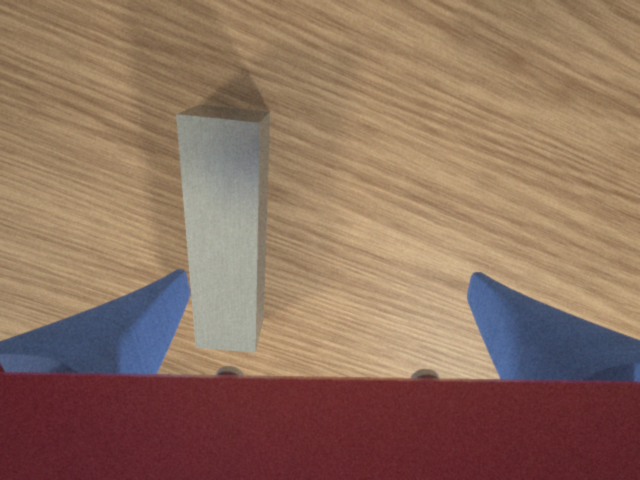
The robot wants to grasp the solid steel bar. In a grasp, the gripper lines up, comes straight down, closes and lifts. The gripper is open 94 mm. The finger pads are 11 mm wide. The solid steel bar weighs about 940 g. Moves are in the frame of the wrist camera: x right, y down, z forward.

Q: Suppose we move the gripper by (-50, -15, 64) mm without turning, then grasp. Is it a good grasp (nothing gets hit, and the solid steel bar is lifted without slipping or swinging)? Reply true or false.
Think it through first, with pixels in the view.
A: Open fingertips: (137, 239) and (319, 240)
Their height above the table: 15 mm
Way in: clear.
The fingers overlap it by 14 mm from their tips.
Width at the pads: 34 mm
Once gripped, the pads press on it about 5° from head-on.
Weight: about 940 g
Center of mass: (229, 239), 1 mm horizontally from the middle of where it's gripped
The pads can hold that.
Answer: true
